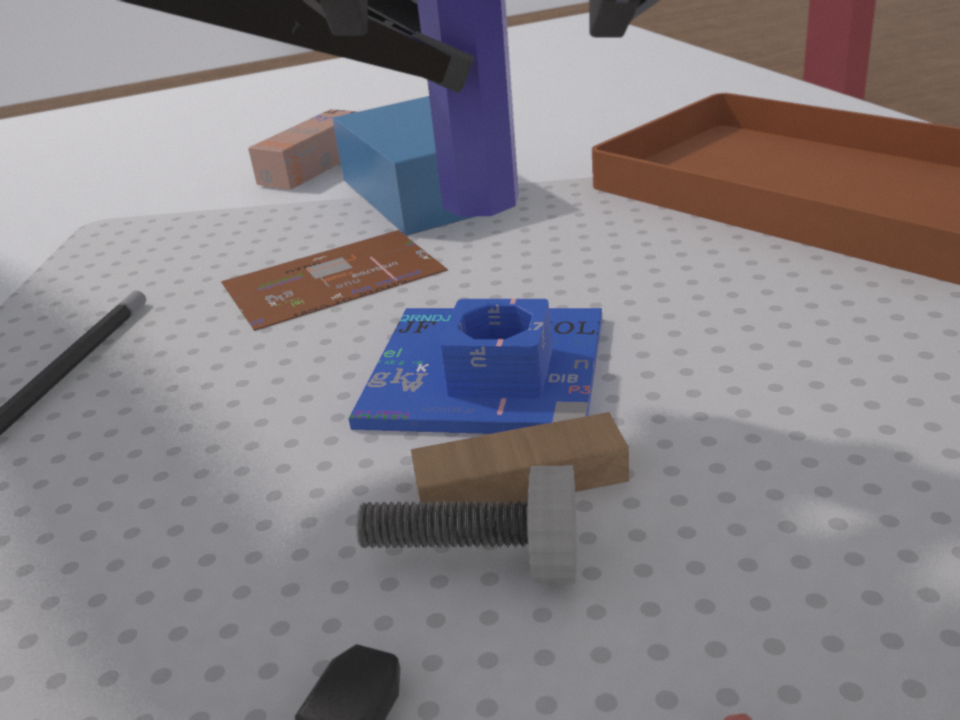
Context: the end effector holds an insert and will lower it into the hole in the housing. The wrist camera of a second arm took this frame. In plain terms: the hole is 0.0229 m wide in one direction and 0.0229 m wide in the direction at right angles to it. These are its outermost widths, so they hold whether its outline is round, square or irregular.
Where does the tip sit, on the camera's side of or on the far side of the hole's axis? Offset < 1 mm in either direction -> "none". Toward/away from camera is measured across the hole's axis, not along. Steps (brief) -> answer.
Tip at x=480, y=200, hole at x=495, y=321
Gap along the axis ≈ 42.6 mm
Pushed straight in, it lands at x=493, y=323
Its miss has a component of 2.7 px towards the camera
Scale that way ≈ 1.48 px/mm
Offset = 2.7 / 1.48 = 1.8 mm
=> camera's side
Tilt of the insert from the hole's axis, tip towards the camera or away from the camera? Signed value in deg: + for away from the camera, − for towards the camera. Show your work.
Tip at x=480, y=200
50 mm back along its center line: x=464, y=29
If it were straight, that would be at x=463, y=27
The difference has a component of 2.1 px towards the camera
At about 0.76 px/mm, that's 2.1 / 0.76 = 2.8 mm
Its top leans asin(2.8 / 50) = 3° that way, so its tip points away from the camera
=> 3
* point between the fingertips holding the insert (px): x=475, y=62
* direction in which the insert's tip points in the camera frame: [0.09, 0.82, 0.56]
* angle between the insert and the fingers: 65°
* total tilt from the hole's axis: 3°
